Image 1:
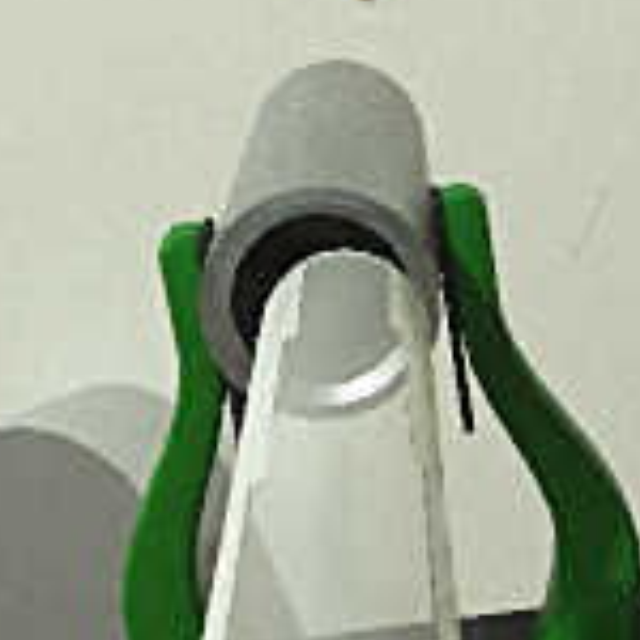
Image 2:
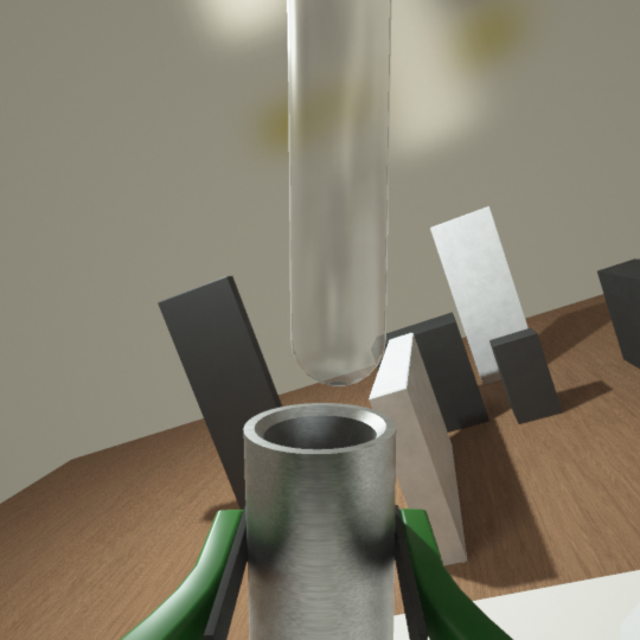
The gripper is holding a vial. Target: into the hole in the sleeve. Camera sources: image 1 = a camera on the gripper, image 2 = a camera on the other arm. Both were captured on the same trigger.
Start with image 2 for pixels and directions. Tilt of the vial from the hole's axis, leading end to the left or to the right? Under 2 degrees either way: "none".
none

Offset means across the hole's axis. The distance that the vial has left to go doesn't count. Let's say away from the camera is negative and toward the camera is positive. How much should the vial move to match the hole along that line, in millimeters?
+1.6 mm

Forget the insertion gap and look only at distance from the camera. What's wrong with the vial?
Too far from the camera.

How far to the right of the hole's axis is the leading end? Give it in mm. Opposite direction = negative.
3.4

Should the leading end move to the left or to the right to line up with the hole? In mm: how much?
3.4 mm left
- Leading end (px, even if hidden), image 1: [345, 308]
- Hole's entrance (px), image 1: [320, 305]
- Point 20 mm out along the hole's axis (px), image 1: [313, 364]
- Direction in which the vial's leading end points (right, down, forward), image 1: [0.01, -0.22, 0.98]
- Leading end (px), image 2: [338, 384]
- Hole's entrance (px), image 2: [320, 424]
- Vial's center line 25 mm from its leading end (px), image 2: [338, 251]
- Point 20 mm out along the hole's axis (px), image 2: [319, 319]
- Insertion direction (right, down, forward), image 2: [0.00, 0.99, 0.12]
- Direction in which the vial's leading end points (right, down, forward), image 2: [0.00, 0.99, 0.13]
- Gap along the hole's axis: 7.5 mm
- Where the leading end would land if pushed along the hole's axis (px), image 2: [338, 421]
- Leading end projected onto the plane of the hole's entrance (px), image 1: [347, 288]
